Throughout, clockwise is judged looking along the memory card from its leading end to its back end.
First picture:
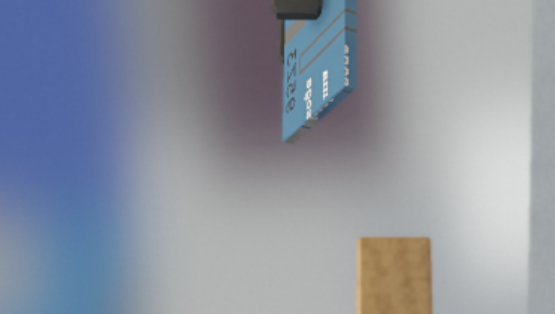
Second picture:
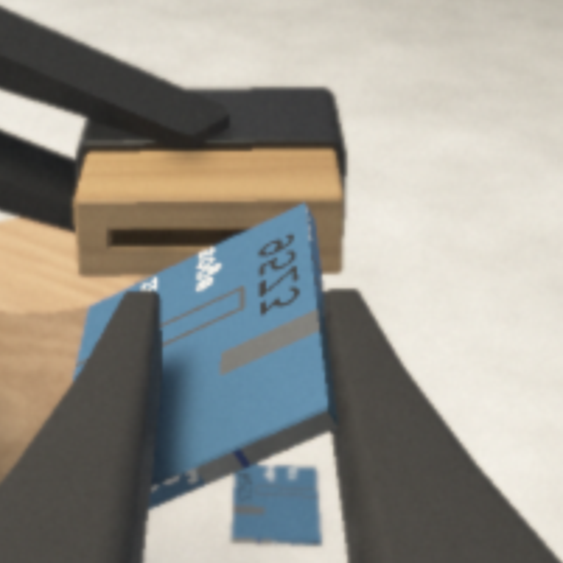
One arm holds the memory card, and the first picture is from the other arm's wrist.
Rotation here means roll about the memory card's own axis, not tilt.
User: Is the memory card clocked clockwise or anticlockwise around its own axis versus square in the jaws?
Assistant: clockwise
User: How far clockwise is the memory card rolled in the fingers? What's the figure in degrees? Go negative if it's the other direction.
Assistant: 28
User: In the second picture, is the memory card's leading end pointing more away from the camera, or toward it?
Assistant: away
